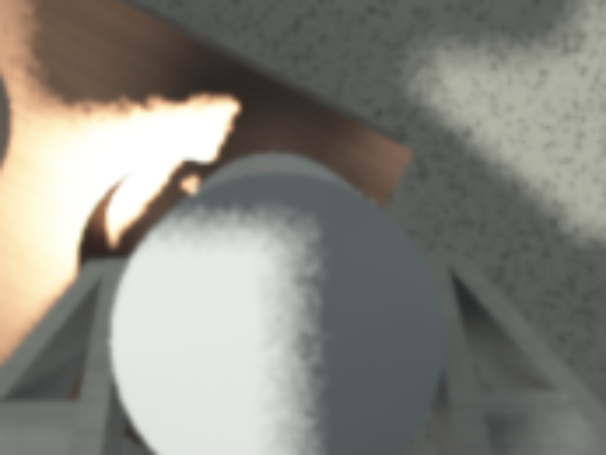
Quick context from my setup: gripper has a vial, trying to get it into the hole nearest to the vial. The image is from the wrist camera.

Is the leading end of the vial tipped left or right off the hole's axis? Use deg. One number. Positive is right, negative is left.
0
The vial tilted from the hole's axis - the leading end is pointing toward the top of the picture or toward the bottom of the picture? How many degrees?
1 deg down
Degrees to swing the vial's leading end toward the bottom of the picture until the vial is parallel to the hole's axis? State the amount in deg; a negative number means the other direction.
-1
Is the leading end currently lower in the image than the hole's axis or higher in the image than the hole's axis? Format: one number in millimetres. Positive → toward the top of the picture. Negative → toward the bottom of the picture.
2.0
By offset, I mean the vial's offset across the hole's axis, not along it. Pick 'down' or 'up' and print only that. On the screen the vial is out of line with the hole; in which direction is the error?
up
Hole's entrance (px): [183, 266]
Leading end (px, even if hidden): [273, 251]
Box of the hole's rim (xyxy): [74, 157, 291, 374]
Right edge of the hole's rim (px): [291, 266]
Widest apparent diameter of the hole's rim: 217 px
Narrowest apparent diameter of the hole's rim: 215 px
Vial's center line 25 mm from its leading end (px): [274, 275]
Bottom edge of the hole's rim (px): [183, 374]
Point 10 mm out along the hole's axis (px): [177, 277]
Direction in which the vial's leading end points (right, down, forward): [0.01, 0.02, 1.00]
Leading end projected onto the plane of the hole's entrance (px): [273, 250]
